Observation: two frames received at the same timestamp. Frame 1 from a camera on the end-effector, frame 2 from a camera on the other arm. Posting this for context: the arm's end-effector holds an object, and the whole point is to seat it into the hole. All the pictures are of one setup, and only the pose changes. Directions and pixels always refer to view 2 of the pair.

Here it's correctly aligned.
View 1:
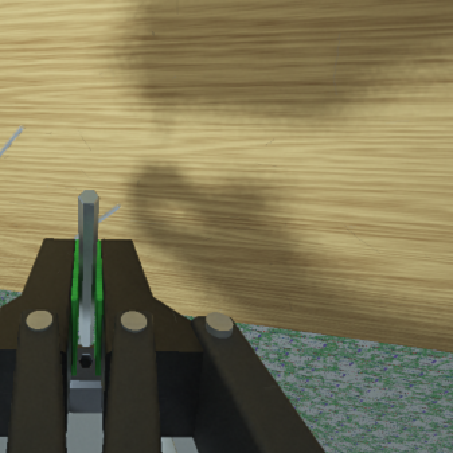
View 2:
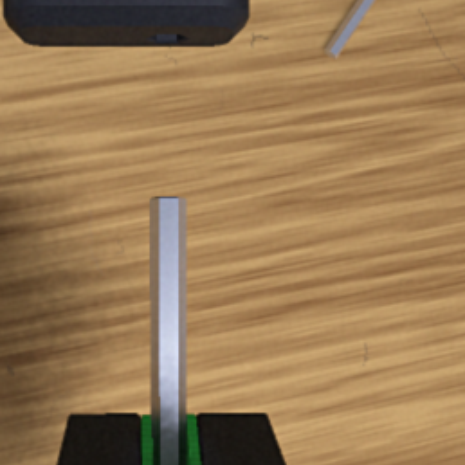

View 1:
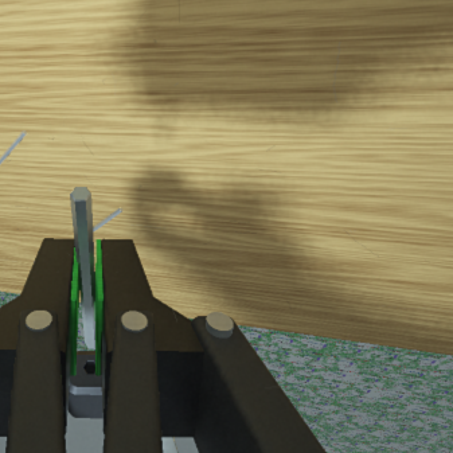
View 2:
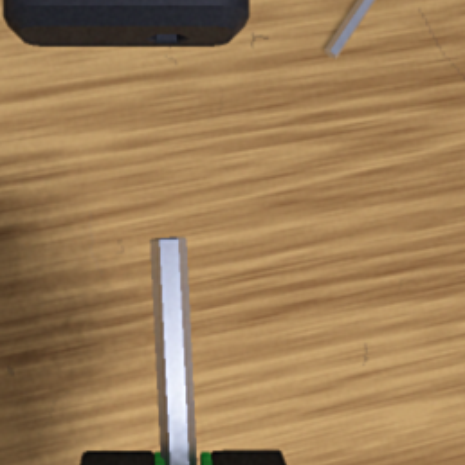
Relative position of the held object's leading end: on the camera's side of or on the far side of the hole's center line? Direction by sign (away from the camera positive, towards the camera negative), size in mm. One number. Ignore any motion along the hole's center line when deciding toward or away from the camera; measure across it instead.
0

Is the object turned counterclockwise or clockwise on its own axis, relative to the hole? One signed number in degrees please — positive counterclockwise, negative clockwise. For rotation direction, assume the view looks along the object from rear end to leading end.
0.0

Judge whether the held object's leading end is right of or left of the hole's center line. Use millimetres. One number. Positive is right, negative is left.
0

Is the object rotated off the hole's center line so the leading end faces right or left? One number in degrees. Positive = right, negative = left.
-2.6

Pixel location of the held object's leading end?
[168, 237]

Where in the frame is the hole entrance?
[167, 39]

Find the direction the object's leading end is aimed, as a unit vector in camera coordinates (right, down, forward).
[-0.05, -1.00, -0.05]

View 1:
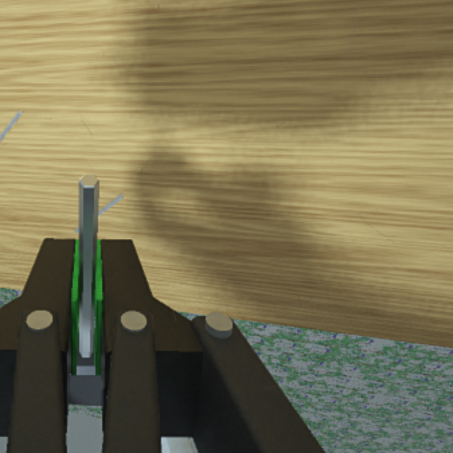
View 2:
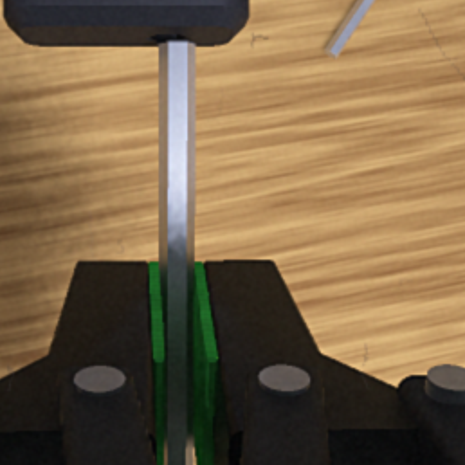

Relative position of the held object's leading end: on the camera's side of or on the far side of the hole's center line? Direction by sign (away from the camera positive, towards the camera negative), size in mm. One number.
-2

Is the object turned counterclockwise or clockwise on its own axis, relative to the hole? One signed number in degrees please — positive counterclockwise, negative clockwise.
0.0

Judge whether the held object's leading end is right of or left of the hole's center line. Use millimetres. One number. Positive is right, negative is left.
1

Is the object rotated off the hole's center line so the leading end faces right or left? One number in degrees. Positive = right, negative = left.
0.2

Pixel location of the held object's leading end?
[176, 42]

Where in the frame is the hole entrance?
[167, 39]

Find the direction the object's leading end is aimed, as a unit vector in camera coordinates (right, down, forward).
[0.00, -0.99, -0.12]

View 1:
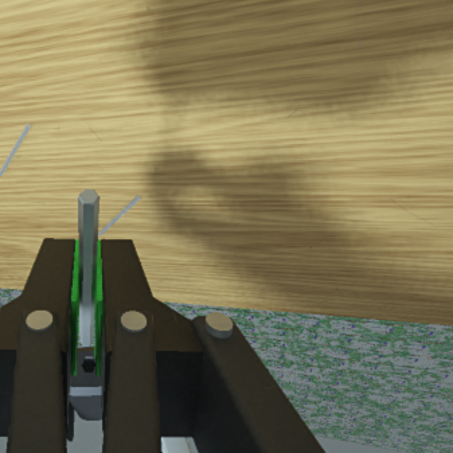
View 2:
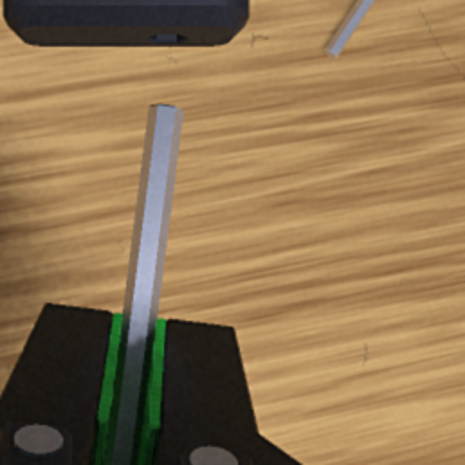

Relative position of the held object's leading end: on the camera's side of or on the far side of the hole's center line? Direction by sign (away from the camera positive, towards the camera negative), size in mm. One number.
5

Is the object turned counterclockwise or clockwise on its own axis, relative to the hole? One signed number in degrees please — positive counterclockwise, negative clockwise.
0.2

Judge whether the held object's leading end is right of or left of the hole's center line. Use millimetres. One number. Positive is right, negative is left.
0

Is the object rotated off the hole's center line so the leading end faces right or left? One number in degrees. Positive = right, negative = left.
7.5

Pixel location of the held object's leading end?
[166, 106]

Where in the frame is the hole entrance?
[167, 39]

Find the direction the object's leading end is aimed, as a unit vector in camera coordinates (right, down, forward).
[0.13, -0.99, -0.04]

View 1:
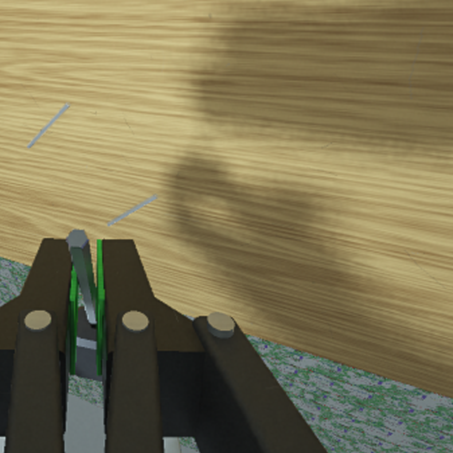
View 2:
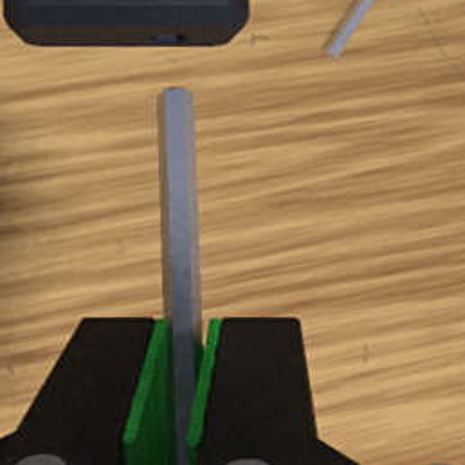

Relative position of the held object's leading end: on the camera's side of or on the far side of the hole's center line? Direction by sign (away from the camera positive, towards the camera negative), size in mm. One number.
-1

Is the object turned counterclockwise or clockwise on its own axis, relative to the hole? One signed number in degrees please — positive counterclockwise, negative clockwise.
4.3

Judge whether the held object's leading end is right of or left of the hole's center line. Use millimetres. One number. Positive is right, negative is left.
1

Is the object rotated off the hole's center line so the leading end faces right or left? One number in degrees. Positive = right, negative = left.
-1.7

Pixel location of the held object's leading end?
[175, 93]

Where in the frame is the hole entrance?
[167, 39]

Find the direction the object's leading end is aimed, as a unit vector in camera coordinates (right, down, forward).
[-0.03, -0.98, 0.19]
